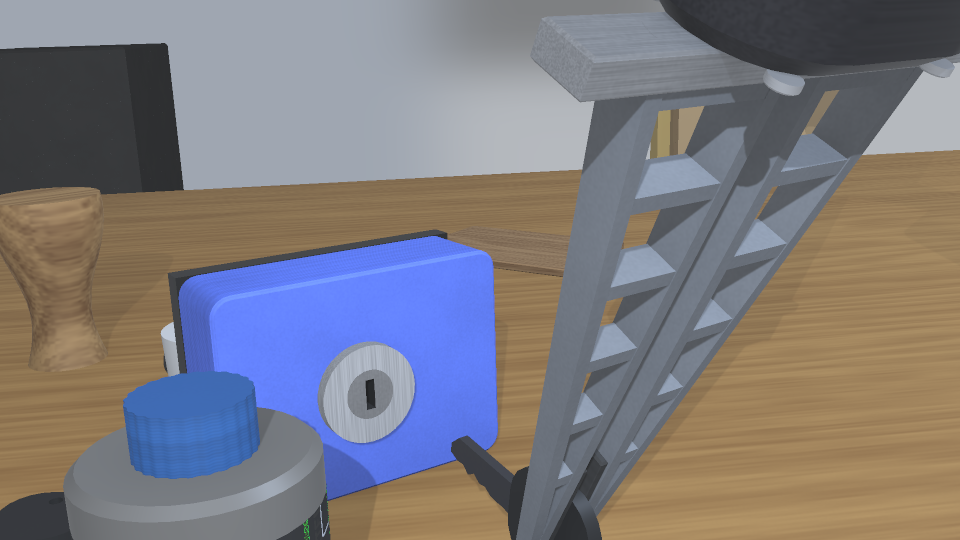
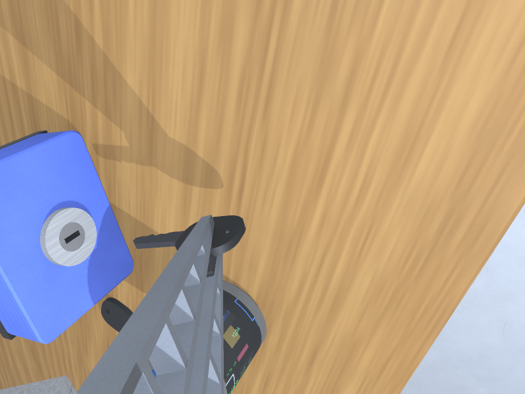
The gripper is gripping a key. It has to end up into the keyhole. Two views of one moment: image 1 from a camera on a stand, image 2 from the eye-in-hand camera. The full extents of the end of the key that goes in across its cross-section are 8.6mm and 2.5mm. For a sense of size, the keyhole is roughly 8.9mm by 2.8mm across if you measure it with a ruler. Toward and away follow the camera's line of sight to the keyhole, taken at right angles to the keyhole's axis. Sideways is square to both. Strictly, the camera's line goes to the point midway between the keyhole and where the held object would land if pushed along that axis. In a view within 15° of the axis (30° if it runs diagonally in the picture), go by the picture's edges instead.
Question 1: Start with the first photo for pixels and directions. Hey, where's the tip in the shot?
[455, 445]

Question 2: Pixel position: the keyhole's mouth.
[370, 394]

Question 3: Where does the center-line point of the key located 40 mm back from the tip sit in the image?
[557, 536]

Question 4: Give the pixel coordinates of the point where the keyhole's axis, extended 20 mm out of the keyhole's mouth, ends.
[404, 416]

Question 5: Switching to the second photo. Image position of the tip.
[135, 241]

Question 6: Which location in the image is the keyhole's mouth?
[72, 236]

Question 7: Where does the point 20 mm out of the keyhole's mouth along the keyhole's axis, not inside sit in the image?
[99, 239]

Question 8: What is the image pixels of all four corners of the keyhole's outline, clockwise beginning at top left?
[64, 239], [78, 229], [80, 234], [66, 244]

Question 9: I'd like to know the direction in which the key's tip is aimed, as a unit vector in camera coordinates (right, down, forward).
[-0.92, 0.10, 0.37]

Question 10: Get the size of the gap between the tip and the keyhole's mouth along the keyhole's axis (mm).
45 mm

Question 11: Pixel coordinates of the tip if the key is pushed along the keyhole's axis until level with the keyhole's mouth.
[71, 236]

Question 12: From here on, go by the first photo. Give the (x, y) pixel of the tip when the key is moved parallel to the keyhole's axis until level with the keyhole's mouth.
[372, 392]

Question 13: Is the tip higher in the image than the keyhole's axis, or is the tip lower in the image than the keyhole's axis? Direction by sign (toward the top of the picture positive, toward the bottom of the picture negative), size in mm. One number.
+1

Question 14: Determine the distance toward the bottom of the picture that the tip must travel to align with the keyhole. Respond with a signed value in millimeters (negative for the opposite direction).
+1

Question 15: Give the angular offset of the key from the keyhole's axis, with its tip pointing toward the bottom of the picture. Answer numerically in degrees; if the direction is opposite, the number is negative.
-6

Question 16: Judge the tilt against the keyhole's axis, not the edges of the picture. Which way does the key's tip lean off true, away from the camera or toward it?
Toward
